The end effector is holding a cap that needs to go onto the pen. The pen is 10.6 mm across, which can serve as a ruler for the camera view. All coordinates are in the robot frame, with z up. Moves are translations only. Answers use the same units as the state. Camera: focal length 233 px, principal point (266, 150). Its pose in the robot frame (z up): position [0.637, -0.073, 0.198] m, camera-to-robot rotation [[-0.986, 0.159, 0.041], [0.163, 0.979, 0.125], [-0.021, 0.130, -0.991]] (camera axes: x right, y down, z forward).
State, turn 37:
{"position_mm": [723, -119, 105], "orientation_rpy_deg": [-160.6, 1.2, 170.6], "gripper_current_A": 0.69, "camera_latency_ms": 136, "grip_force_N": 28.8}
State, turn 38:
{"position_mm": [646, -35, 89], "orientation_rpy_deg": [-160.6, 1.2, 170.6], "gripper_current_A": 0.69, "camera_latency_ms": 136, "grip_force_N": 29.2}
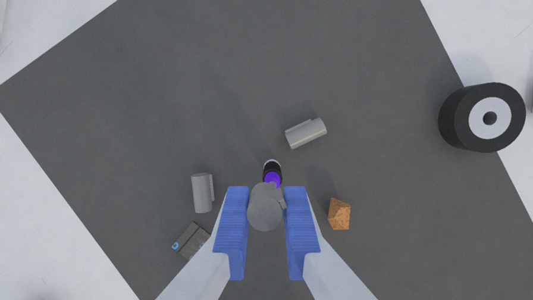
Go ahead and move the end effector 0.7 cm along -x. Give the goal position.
[639, -35, 89]
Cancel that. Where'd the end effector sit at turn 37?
[723, -119, 105]
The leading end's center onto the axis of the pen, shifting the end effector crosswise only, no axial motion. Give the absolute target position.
[642, -34, 89]
